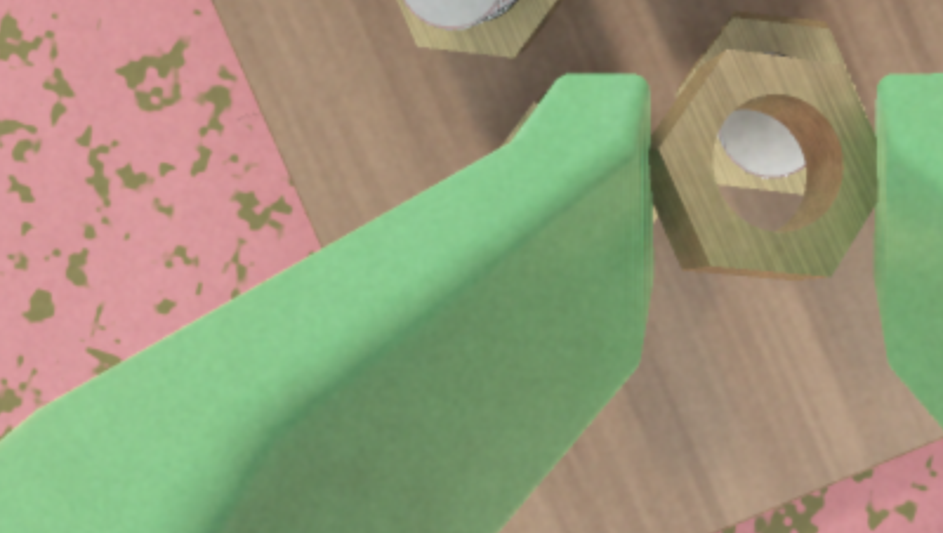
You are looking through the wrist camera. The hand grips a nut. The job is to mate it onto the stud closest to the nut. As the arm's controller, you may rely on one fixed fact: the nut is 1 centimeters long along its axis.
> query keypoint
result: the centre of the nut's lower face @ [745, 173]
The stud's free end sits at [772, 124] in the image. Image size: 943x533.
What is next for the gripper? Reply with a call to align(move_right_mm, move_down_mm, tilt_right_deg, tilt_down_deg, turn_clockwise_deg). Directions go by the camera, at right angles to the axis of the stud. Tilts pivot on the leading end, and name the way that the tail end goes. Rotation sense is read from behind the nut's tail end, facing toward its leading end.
align(2.6, -2.5, -18, 16, 0)

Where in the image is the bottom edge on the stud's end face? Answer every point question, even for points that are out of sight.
[772, 178]

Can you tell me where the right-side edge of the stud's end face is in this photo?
[826, 124]

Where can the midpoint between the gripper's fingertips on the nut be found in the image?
[763, 184]

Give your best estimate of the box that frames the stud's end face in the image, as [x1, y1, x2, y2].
[717, 70, 826, 178]

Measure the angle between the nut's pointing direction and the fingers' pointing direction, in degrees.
33

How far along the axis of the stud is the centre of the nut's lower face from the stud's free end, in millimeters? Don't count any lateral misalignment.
Hard to tell when looking along the axis: roughly 6 to 22 mm. A side view would settle it.

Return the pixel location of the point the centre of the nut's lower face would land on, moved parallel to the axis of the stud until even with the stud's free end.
[747, 148]

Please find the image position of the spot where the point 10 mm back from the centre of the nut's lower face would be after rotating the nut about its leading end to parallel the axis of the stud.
[744, 194]

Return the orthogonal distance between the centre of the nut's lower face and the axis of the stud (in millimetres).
3.6

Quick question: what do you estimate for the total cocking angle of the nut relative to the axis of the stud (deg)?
24
